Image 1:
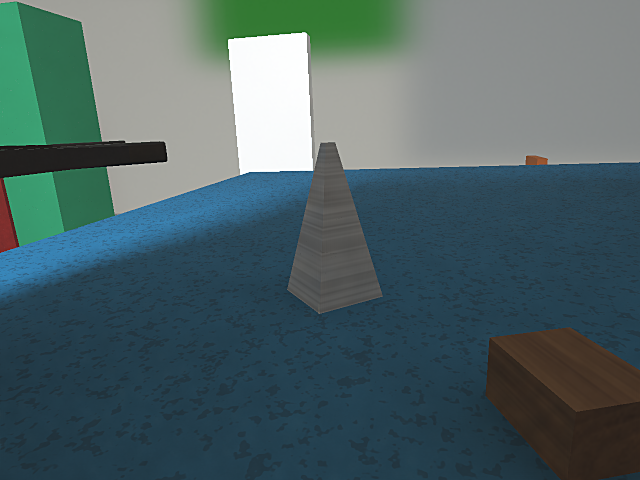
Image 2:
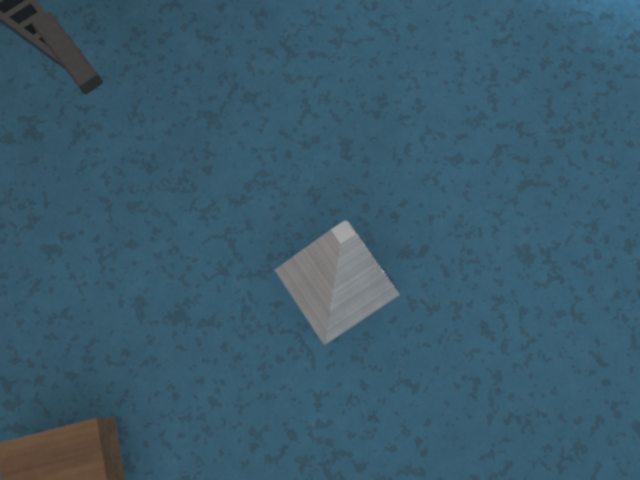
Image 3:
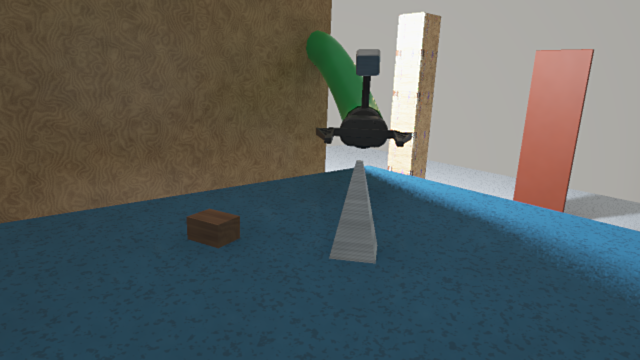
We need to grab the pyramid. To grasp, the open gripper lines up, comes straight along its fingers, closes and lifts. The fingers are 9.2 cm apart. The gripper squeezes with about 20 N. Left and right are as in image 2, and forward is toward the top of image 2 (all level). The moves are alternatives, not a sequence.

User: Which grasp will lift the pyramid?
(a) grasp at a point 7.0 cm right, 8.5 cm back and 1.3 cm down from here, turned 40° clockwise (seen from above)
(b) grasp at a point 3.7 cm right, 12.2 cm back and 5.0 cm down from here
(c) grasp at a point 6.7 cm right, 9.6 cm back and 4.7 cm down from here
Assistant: (c)

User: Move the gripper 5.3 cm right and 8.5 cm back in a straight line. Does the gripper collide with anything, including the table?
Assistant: No.

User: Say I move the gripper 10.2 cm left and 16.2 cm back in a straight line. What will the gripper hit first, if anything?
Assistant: Nothing

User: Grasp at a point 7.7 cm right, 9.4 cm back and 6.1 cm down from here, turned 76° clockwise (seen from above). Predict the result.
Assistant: It's held firmly, and lifts cleanly.

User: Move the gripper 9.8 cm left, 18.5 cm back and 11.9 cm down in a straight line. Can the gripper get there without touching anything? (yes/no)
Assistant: no

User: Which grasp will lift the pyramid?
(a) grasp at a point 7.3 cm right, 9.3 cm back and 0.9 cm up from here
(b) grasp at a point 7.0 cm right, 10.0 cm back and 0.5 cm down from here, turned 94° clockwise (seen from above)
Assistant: (b)

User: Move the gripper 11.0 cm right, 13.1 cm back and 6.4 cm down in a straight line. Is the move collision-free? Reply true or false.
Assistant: true
